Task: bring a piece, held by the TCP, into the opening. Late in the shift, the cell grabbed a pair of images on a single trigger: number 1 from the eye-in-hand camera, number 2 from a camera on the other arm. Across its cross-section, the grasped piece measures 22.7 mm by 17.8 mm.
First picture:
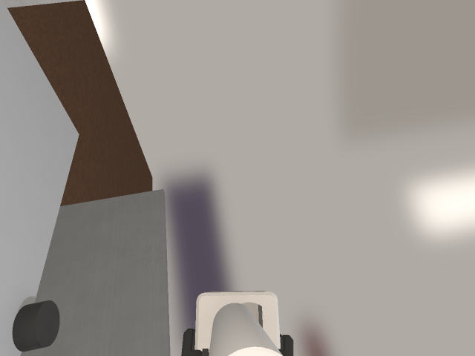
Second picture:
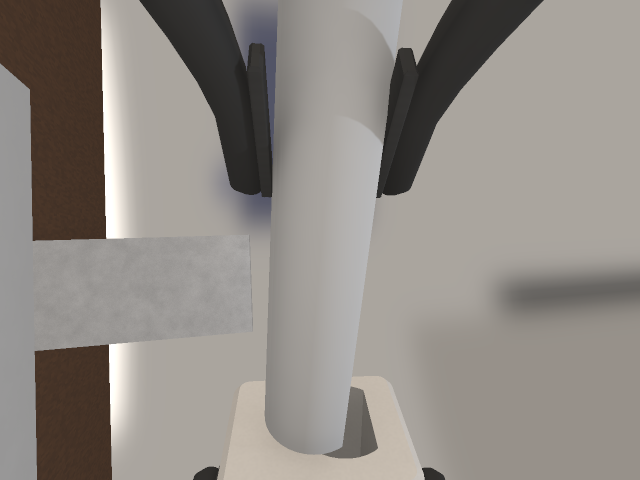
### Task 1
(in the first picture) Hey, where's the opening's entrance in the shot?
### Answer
(249, 326)
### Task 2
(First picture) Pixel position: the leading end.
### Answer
(234, 326)
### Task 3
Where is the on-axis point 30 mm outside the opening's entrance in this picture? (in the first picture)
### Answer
(251, 335)
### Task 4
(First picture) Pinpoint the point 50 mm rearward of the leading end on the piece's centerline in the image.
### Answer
(241, 353)
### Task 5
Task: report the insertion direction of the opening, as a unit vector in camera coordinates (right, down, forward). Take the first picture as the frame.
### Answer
[0.01, 0.35, 0.94]
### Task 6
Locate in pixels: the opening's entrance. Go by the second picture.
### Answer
(342, 418)
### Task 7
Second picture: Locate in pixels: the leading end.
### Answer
(311, 415)
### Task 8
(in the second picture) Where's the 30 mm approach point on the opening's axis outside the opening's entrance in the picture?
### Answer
(345, 309)
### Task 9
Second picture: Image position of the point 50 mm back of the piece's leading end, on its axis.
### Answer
(329, 222)
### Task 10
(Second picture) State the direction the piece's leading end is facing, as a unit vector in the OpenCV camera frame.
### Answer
[-0.08, 0.92, 0.37]
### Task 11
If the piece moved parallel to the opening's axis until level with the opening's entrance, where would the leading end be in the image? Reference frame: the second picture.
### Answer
(311, 418)
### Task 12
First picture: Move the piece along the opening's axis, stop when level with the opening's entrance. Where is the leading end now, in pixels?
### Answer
(234, 326)
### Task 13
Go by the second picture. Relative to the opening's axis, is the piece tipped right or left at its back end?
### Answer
Right
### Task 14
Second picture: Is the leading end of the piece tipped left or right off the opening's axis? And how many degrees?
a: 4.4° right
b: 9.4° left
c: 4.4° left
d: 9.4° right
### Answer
c
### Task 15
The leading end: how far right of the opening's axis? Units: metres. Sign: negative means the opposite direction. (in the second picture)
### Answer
-0.0076
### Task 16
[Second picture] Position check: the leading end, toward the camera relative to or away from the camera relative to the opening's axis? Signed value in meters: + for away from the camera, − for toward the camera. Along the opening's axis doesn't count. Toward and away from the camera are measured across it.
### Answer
-0.0004
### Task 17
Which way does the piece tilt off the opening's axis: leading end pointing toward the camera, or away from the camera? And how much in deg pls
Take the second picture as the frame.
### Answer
Away, 2.7°
